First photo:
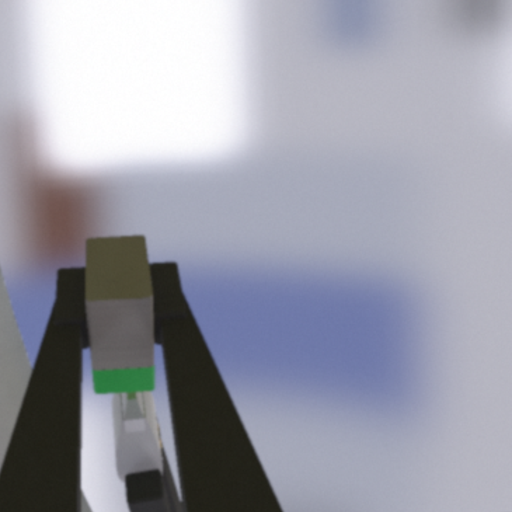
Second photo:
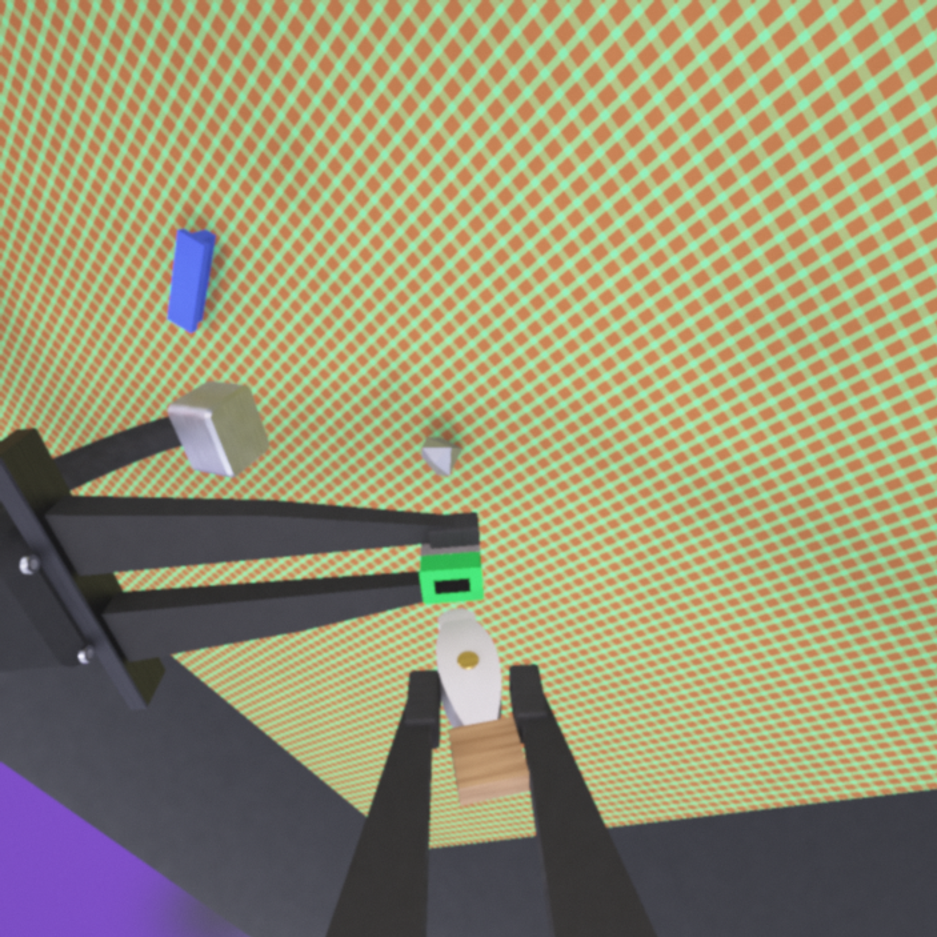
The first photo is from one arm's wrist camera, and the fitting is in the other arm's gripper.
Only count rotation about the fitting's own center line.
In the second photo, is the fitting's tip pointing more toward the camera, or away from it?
Away
